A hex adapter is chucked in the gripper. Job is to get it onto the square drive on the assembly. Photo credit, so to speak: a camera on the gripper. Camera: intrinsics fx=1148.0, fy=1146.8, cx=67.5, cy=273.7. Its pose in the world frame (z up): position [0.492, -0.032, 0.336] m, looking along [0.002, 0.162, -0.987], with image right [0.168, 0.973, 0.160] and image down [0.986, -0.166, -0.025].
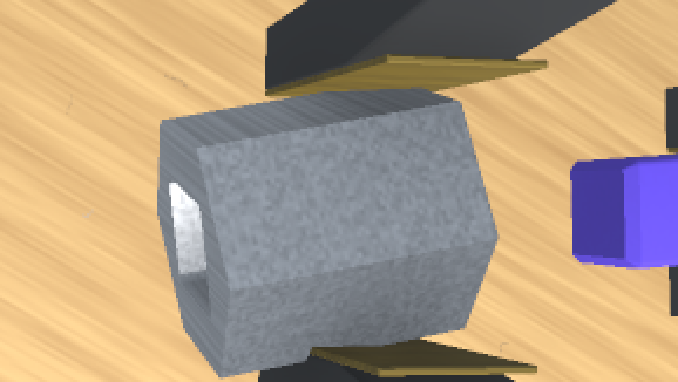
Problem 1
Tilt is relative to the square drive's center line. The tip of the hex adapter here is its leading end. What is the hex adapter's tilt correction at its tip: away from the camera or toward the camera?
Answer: The tip needs 2° away from the camera.
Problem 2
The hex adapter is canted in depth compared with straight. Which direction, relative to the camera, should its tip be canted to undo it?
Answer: Away from the camera
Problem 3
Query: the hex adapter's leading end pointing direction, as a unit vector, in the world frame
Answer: [-0.02, 1.00, 0.05]
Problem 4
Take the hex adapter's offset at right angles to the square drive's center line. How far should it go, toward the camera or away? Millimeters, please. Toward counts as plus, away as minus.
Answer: -2 mm
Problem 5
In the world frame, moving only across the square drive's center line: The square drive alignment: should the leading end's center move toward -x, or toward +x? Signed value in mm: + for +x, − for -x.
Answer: 3
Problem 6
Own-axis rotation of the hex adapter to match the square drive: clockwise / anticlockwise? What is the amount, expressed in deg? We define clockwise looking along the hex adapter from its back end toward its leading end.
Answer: 14° anticlockwise
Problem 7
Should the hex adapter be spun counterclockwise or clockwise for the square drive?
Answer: Counterclockwise
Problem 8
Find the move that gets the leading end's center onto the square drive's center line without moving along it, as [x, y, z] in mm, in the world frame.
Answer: [2.9, -0.2, -2.0]
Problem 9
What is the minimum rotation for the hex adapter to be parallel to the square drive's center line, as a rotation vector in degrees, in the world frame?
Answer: [-2, 0, -6]
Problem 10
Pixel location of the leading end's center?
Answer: (432, 201)
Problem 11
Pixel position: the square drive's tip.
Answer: (597, 213)
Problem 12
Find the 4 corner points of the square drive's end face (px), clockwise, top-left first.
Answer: (569, 169), (624, 168), (626, 260), (572, 255)
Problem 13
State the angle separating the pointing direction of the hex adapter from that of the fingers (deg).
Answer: 93
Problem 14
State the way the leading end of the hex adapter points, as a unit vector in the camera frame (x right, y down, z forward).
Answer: [0.98, -0.18, 0.12]
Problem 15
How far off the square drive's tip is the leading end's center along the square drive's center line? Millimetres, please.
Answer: 22 mm
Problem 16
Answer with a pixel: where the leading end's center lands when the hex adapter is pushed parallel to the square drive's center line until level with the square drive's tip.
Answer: (605, 188)
